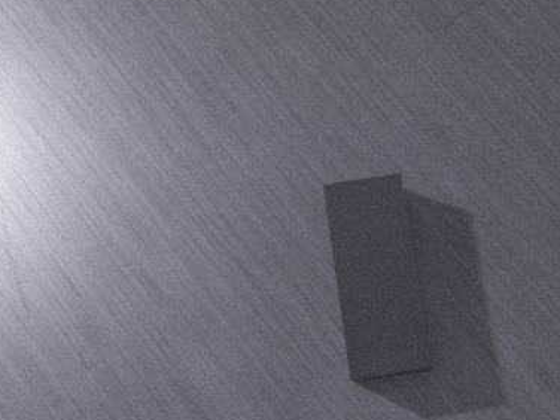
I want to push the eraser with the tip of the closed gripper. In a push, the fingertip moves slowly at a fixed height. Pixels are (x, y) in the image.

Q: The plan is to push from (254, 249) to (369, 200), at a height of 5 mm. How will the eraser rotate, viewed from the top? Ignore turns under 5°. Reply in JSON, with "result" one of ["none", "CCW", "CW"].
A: {"result": "CW"}
